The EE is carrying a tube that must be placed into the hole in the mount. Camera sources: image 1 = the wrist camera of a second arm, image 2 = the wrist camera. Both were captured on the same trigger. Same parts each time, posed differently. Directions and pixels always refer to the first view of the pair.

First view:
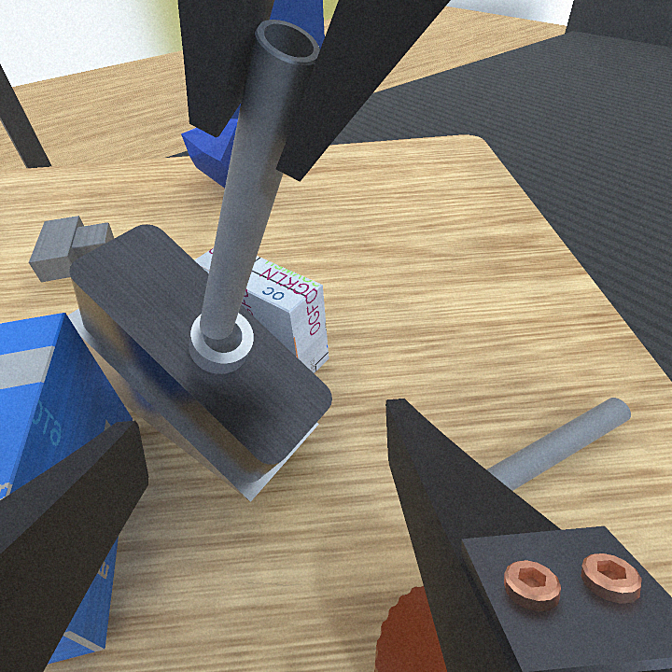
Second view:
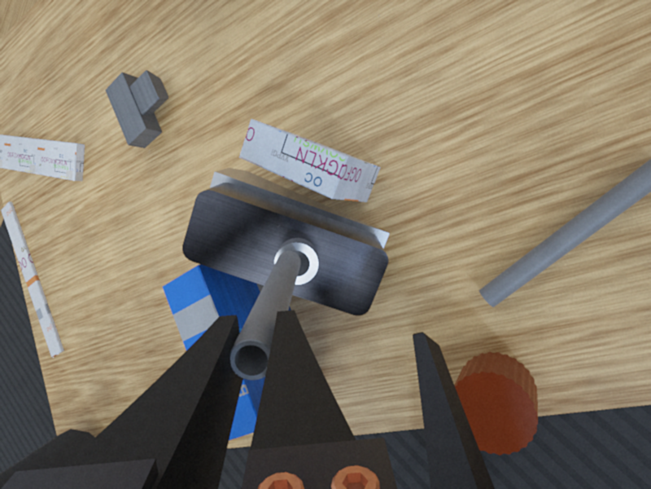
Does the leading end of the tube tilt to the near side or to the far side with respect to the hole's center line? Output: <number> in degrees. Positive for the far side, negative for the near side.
-2
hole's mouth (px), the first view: [222, 335]
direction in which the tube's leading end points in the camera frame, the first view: [-0.34, 0.46, 0.82]

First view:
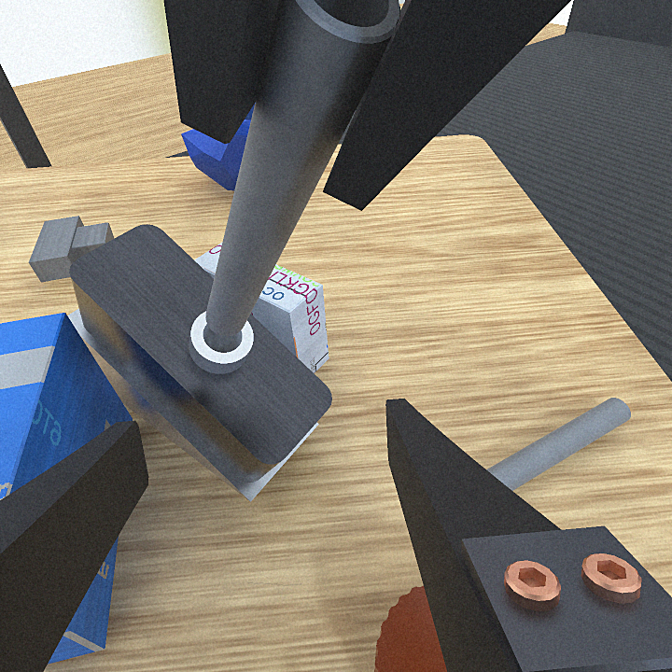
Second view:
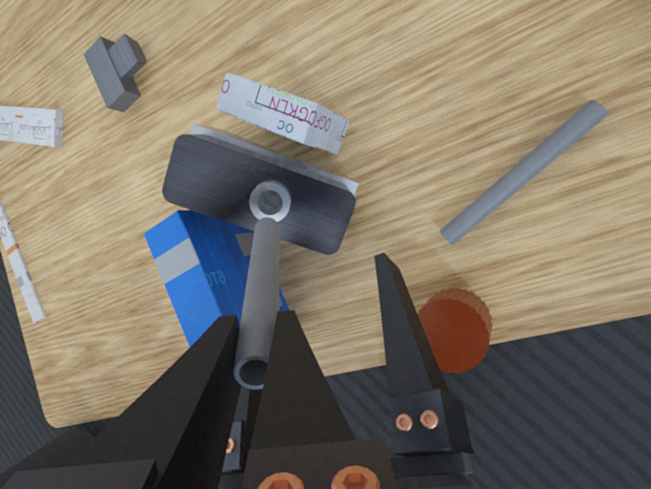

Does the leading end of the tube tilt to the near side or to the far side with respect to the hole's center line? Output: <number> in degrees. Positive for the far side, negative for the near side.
10
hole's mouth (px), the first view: [222, 335]
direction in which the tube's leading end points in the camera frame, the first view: [-0.33, 0.27, 0.90]

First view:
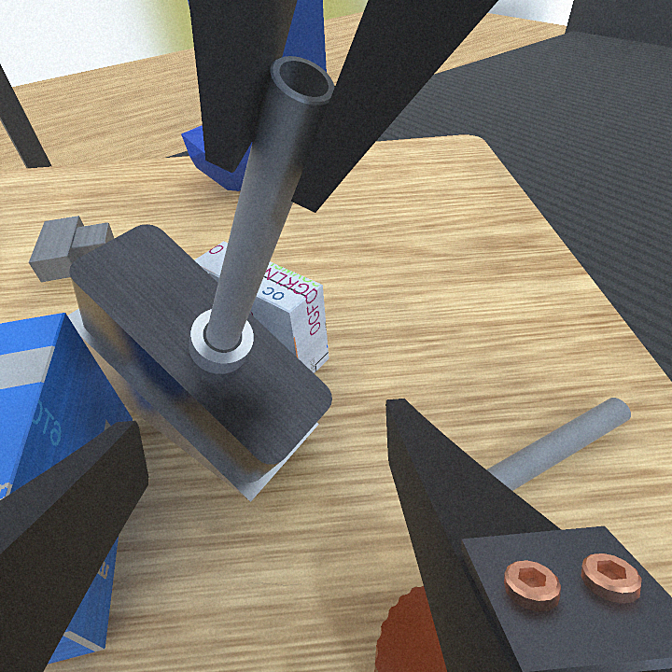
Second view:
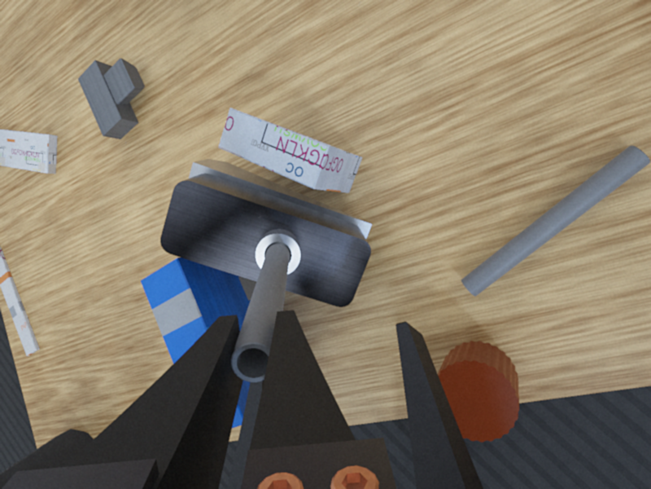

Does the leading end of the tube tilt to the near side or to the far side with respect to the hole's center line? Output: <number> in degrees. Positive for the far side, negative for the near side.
0
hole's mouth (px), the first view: [222, 335]
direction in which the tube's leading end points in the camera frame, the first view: [-0.35, 0.43, 0.83]

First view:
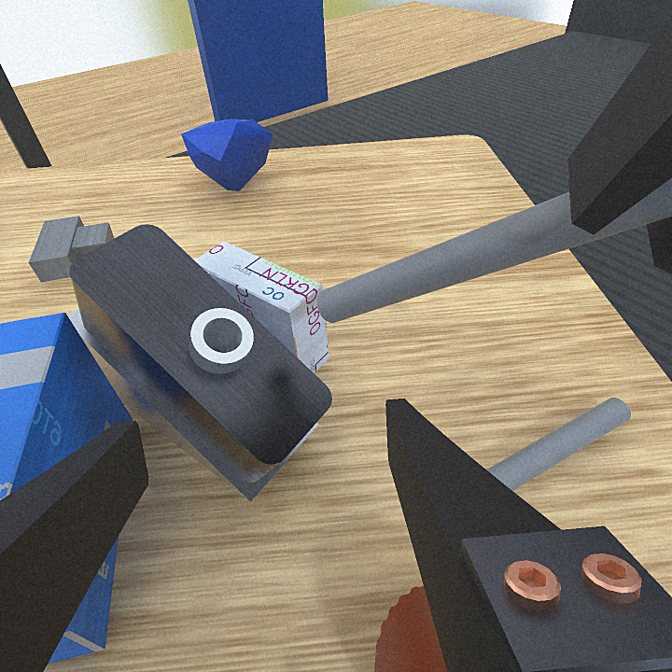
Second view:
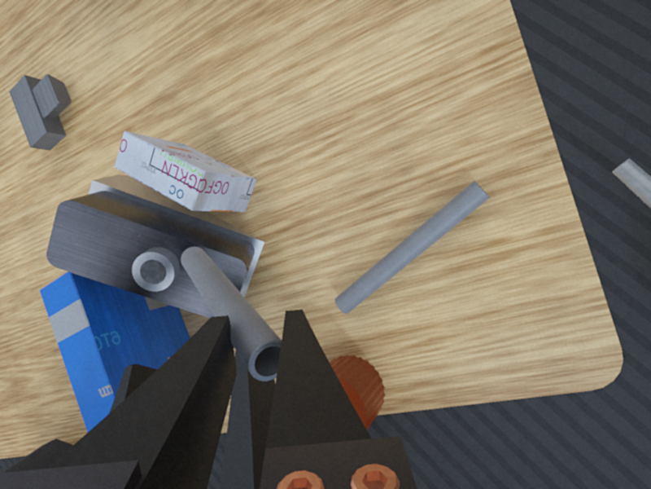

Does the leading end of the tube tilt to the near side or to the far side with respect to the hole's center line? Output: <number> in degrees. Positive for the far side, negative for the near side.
0
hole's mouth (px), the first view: [222, 335]
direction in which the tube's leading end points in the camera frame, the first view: [-0.69, 0.20, 0.70]
